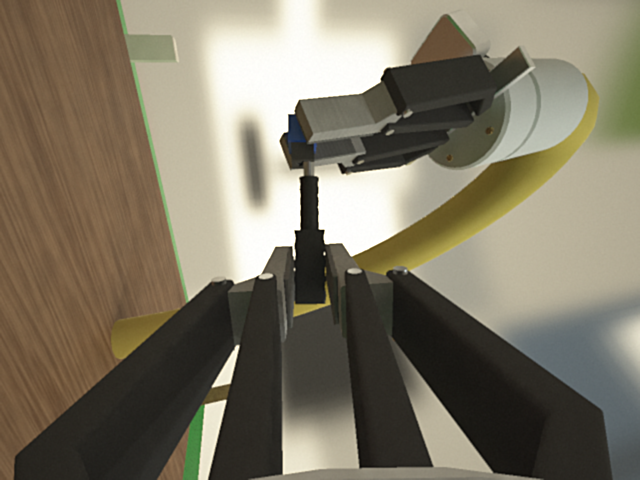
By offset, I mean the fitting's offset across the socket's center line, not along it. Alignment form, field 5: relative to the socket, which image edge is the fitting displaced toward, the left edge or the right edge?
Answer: Right edge
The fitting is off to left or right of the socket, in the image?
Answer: Right
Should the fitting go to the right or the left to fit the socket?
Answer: It should go to the left.
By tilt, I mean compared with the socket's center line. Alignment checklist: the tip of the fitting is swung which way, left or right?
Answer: right
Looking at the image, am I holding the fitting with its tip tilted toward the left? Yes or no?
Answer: No
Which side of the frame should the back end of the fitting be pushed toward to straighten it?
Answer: Right
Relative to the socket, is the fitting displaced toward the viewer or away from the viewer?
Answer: Toward the viewer
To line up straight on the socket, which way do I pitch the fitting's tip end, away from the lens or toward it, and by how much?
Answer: Away from the lens, 4.3°
